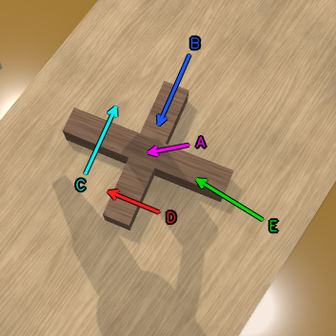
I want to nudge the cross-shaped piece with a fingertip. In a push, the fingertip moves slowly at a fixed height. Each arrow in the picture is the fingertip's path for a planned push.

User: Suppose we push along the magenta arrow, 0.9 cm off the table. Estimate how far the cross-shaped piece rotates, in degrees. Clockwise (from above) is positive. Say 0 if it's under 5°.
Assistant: 0
